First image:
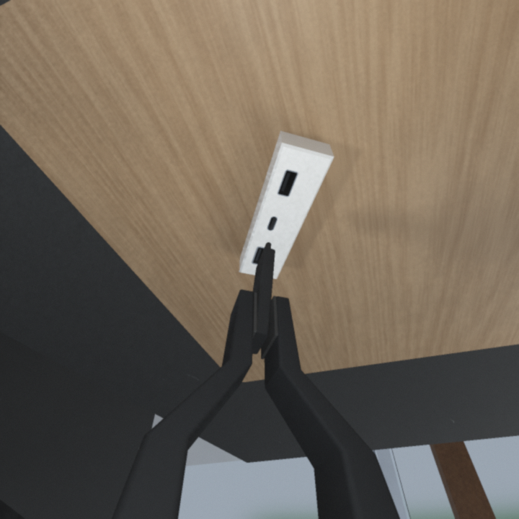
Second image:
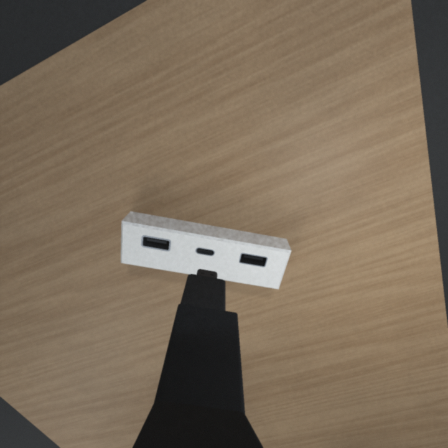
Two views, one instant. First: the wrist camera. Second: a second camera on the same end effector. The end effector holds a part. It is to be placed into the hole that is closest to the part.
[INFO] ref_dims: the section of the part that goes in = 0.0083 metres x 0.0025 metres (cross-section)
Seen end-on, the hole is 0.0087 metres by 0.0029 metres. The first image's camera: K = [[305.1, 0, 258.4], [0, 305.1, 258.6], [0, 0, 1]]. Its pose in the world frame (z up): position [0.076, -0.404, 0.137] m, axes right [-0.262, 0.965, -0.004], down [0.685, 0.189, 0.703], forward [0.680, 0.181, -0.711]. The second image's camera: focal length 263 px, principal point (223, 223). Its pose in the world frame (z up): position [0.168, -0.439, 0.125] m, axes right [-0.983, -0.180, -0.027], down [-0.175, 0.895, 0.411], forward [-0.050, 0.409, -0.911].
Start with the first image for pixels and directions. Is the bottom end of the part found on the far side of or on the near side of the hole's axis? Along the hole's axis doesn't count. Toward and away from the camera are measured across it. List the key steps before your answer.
The first image: tip at (266, 248), hole at (272, 223)
The second image: tip at (207, 272), hole at (205, 251)
Let g be the gap along the axis, d the offset away from the first image's camera, and s the offset to the right in the first image
s ≈ -3.1 mm
In the first image it looks 11.1 mm out along the axis: 0.62 g + 0.79 d + 0.01 s = 11.1
In the second image it looks 2.4 mm across the axis (right is positive): -0.95 d + 0.31 s = 2.4
Solving: g = 22.5 mm, d = -3.5 mm
Final answer: near side

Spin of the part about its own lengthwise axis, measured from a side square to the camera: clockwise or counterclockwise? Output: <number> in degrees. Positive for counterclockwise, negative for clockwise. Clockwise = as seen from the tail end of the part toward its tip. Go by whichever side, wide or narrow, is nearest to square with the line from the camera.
-12

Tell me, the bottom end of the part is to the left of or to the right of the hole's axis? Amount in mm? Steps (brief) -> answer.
Tip at (266, 248), hole at (272, 223)
Gap along the axis ≈ 22.4 mm
Pushed straight in, it lands at (266, 218)
Its miss has a component of 6.0 px left
Scale that way ≈ 1.97 px/mm
Offset = 6.0 / 1.97 = 3.0 mm
Final answer: left, 3.0 mm
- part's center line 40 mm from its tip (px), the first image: (258, 321)
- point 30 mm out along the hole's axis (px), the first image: (274, 265)
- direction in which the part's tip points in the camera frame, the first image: [0.09, -0.68, 0.73]
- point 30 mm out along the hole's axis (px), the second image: (198, 291)
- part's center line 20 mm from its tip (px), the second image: (203, 302)
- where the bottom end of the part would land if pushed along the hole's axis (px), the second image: (211, 245)

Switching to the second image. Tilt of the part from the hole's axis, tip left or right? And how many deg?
0 degrees
